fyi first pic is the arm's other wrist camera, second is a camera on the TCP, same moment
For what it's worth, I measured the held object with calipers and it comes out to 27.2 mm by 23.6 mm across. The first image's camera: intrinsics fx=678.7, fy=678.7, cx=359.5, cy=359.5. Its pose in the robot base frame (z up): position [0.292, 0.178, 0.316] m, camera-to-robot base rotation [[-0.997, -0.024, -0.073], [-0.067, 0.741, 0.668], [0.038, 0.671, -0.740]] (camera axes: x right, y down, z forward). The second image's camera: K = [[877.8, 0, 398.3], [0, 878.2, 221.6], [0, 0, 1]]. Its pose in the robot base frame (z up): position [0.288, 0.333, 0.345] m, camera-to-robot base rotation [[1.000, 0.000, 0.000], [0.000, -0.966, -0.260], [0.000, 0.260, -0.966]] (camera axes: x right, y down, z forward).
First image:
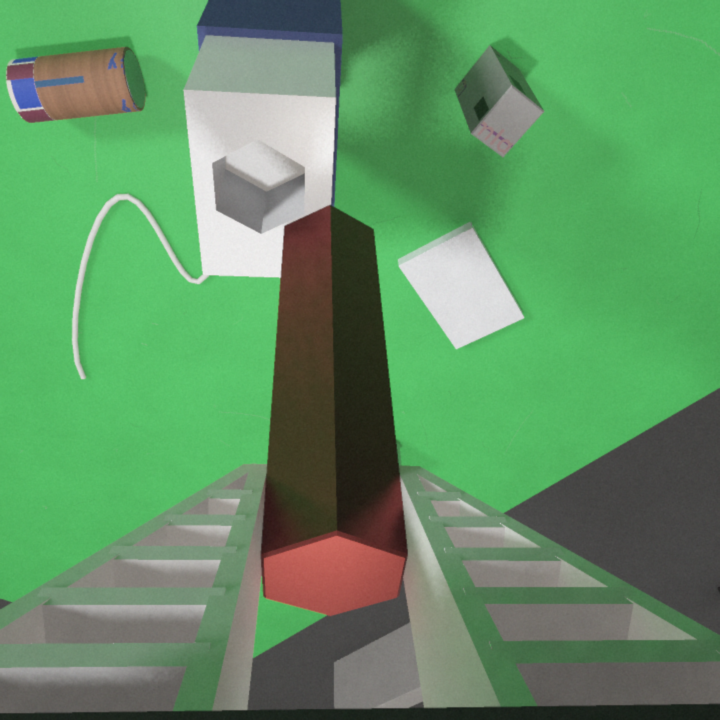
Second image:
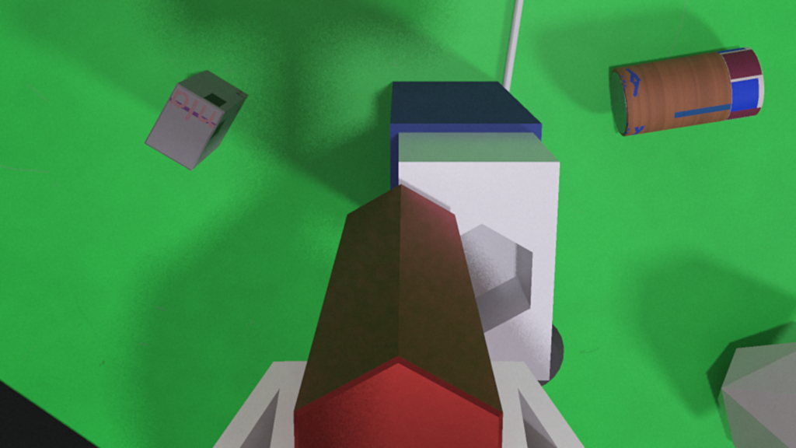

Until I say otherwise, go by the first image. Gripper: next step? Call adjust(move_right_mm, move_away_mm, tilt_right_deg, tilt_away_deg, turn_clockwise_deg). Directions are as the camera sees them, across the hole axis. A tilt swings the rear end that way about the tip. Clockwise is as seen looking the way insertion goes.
adjust(-19.3, -10.6, 0, -1, 0)
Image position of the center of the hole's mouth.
(259,189)
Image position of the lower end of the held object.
(328,248)
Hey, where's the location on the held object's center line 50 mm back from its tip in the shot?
(330,379)
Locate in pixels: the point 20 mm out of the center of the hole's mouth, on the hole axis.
(253,229)
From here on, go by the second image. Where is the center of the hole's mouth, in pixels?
(480,280)
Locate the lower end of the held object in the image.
(401,243)
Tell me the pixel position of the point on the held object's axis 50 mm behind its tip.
(400,323)
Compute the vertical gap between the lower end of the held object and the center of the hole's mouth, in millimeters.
9.1 mm
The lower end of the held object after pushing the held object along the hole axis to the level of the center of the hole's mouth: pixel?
(400,232)
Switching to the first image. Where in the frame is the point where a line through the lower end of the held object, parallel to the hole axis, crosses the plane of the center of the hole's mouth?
(328,230)
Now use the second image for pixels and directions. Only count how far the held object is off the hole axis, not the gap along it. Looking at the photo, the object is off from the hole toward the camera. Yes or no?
Yes
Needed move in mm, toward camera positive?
-14.5 mm
